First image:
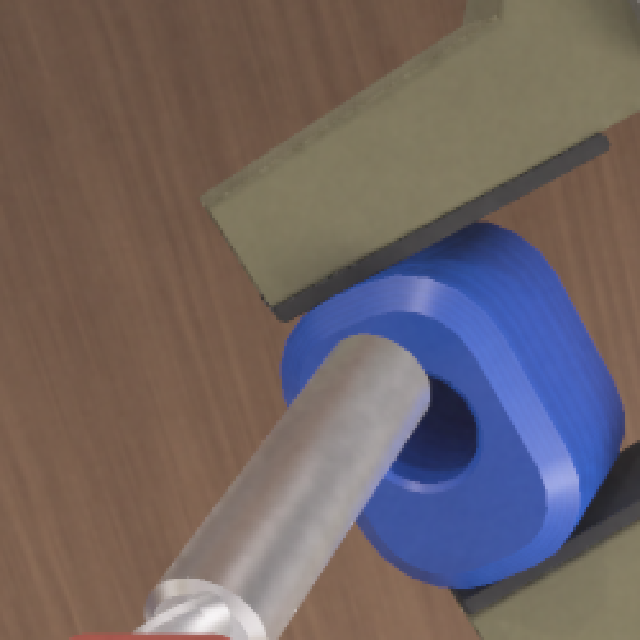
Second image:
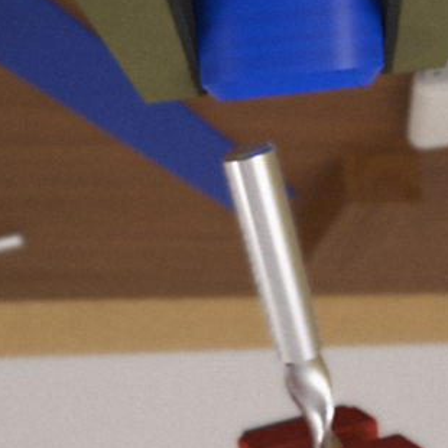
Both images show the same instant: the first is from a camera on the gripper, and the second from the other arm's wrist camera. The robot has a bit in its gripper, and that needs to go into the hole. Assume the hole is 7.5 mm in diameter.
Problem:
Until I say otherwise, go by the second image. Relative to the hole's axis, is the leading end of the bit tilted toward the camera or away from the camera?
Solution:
Toward
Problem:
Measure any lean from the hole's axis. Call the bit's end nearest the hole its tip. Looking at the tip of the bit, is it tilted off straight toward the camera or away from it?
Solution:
Toward
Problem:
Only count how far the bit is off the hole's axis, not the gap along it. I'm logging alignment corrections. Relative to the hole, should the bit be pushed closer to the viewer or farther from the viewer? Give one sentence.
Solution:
It should be pushed farther from the viewer.
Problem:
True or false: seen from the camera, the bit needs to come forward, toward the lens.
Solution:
False
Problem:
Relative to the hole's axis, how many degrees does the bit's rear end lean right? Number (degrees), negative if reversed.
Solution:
9
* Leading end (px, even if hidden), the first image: (382,376)
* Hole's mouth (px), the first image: (418,431)
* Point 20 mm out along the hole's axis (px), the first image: (317,545)
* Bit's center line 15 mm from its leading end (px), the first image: (291,506)
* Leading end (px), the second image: (247,148)
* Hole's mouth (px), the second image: (284,94)
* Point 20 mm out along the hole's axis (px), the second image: (298,264)
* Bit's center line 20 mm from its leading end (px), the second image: (287,303)
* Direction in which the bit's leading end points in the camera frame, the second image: [-0.25, -0.84, -0.48]
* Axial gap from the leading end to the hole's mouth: 5.5 mm
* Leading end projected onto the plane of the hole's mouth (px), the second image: (242,98)
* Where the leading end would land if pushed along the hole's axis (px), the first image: (407,351)
